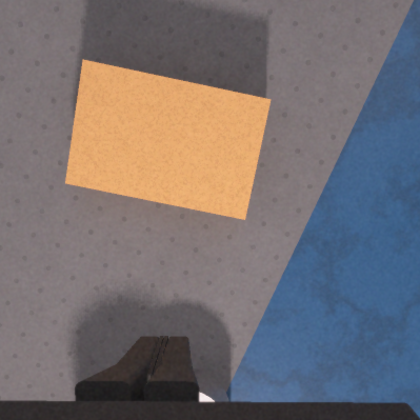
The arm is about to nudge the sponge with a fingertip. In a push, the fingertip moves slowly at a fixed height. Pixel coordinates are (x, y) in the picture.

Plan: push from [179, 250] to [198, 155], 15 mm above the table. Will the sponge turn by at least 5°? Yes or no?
Yes
